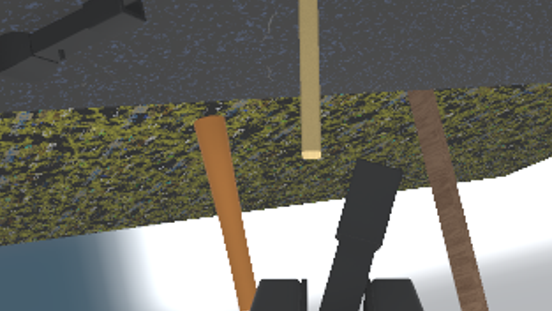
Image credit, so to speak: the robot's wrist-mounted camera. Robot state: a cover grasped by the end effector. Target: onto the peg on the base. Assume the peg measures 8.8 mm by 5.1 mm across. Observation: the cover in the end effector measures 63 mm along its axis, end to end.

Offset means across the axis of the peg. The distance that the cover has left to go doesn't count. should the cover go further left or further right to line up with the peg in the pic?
further left
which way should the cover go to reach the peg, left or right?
left
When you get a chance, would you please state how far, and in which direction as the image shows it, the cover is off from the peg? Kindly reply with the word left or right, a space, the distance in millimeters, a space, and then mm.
right 15.5 mm
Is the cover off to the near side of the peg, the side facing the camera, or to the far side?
near
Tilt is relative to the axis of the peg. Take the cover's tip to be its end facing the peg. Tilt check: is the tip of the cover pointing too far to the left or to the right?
right
